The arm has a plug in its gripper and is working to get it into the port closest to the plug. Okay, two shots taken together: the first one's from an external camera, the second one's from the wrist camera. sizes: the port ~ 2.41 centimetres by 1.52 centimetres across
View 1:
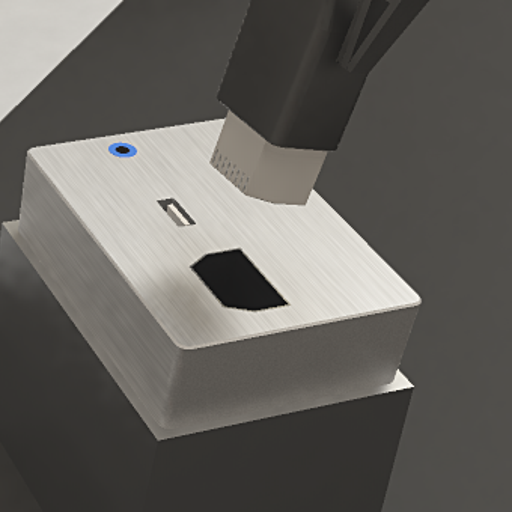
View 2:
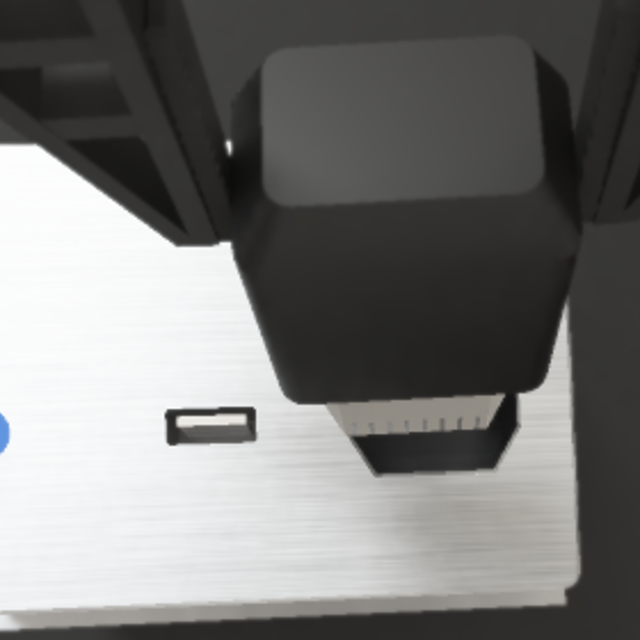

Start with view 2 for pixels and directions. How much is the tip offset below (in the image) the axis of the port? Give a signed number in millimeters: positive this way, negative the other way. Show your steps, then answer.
Tip at x=413, y=375, port at x=433, y=418
Gap along the axis ≈ 24.4 mm
Pushed straight in, it lands at x=401, y=410
Its miss has a component of 7.3 px up in the image
Scale that way ≈ 7.02 px/mm
Offset = 7.3 / 7.02 = 1.0 mm
Answer: -1.0
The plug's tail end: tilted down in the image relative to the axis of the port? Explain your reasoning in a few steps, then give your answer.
Tip at x=413, y=375
30 mm back along its center line: x=406, y=234
If it were straight, that would be at x=436, y=304
The difference has a component of 72.3 px up in the image
At about 11.15 px/mm, that's 72.3 / 11.15 = 6.5 mm
Its tail end leans asin(6.5 / 30) = 13° that way, so its tip points down in the image
Answer: no
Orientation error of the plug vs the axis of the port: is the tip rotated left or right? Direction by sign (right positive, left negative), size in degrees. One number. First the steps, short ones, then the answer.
Tip at x=413, y=375
30 mm back along its center line: x=406, y=234
If it were straight, that would be at x=436, y=304
The difference has a component of 29.0 px left
At about 11.18 px/mm, that's 29.0 / 11.18 = 2.6 mm
Its tail end leans asin(2.6 / 30) = 5° that way, so its tip points right
Answer: 5
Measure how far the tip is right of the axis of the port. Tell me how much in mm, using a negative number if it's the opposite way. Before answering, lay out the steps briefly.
Tip at x=413, y=375, port at x=433, y=418
Gap along the axis ≈ 24.4 mm
Pushed straight in, it lands at x=401, y=410
Its miss has a component of 31.3 px left
Scale that way ≈ 7.02 px/mm
Offset = 31.3 / 7.02 = 4.5 mm
Answer: -4.5
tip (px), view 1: x=252, y=181
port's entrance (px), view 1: x=235, y=281
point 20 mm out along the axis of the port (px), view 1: x=253, y=208
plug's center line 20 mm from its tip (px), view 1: x=285, y=97
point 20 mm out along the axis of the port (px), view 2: x=447, y=391
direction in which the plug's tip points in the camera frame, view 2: [0.02, 0.23, 0.97]
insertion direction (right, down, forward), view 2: [-0.07, 0.02, 1.00]
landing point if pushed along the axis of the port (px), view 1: x=231, y=270
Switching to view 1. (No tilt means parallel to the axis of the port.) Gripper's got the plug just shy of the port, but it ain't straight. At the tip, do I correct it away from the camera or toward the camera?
Away
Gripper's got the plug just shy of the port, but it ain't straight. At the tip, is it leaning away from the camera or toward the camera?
Toward
